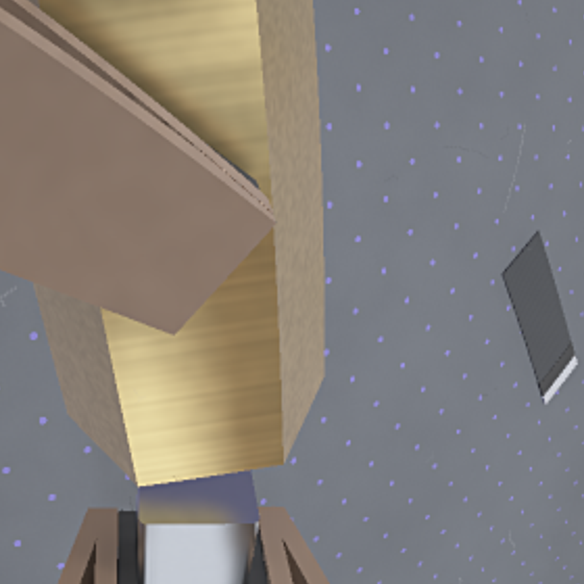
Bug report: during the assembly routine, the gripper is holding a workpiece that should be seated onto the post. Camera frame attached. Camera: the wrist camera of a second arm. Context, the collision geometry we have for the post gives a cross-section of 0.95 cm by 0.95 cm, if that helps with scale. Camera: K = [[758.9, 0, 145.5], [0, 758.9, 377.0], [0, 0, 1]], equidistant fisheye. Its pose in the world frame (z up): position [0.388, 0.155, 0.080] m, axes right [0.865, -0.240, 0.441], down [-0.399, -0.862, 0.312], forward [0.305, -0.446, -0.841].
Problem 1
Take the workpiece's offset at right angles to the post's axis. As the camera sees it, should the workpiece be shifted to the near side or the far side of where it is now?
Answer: the far side

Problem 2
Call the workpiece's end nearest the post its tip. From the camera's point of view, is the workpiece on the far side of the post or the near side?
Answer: The near side

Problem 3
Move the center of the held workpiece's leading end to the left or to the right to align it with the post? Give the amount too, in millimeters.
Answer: right, 0.4 mm

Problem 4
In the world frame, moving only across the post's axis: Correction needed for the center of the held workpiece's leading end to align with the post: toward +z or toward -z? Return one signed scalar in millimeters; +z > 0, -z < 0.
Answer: -0.8

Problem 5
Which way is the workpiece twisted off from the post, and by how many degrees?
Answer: Counterclockwise, 2°

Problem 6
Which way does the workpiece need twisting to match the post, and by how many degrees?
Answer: Clockwise, 2°

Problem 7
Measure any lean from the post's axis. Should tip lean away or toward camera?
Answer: toward

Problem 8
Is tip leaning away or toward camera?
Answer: away

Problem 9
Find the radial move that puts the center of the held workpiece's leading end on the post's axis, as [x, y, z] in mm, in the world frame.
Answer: [1.1, 0.0, -0.8]

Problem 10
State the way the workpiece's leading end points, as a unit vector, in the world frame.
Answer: [0.00, -0.98, -0.21]
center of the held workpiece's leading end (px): (197,398)
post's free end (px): (196,482)
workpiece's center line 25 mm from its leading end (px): (150,57)
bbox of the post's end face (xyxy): [137, 444, 260, 524]
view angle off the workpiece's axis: 50 deg
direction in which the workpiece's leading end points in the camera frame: [0.14, 0.78, 0.61]

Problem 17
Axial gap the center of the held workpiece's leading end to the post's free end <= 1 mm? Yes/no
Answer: no
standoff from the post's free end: 9.6 mm
